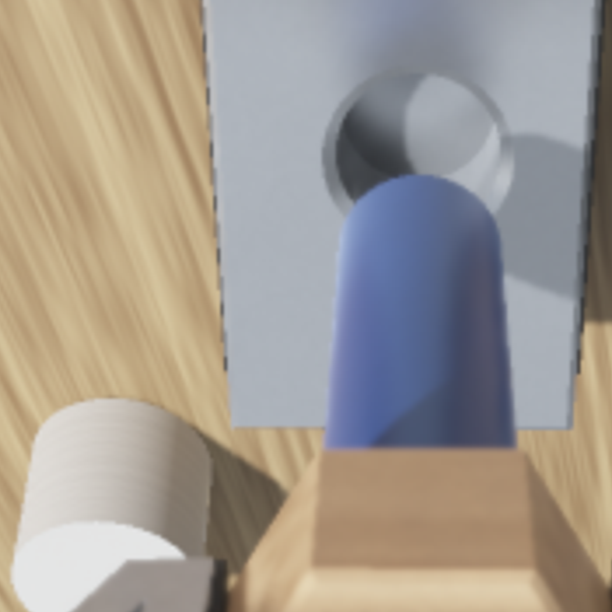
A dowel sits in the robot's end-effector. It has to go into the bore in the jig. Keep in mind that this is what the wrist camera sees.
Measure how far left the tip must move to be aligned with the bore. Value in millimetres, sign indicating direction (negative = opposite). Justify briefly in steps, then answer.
Tip at (420, 248), bore at (418, 160)
Gap along the axis ≈ 16.2 mm
Pushed straight in, it lands at (419, 166)
Its miss has a component of 1.6 px right
Scale that way ≈ 11.79 px/mm
Offset = 1.6 / 11.79 = 0.1 mm
Answer: 0.1
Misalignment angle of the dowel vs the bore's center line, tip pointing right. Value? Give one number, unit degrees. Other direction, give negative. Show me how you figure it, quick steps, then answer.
Tip at (420, 248)
30 mm back along its center line: (420, 447)
If it were straight, that would be at (420, 446)
The difference has a component of 0.3 px left
At about 15.32 px/mm, that's 0.3 / 15.32 = 0.0 mm
Its back end leans asin(0.0 / 30) = 0° that way
Answer: 0
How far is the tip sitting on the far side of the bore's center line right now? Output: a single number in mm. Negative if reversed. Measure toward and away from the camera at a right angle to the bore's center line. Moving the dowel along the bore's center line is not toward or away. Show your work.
Tip at (420, 248), bore at (418, 160)
Gap along the axis ≈ 16.2 mm
Pushed straight in, it lands at (419, 166)
Its miss has a component of 6.0 px away from the camera
Scale that way ≈ 11.38 px/mm
Offset = 6.0 / 11.38 = 0.5 mm
Answer: 0.5
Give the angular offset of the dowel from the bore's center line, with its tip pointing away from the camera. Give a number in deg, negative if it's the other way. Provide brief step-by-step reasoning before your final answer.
If it were straight, the dowel would be seen about 25° from end-on
It's seen about 25° from end-on
Its back end leans 25 - 25 = 0°
Answer: 0
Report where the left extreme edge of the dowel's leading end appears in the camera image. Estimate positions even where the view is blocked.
(348, 249)
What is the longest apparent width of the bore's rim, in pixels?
166 px
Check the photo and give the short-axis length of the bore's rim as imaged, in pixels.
159 px
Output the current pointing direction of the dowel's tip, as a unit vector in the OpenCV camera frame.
[-0.01, -0.62, 0.78]
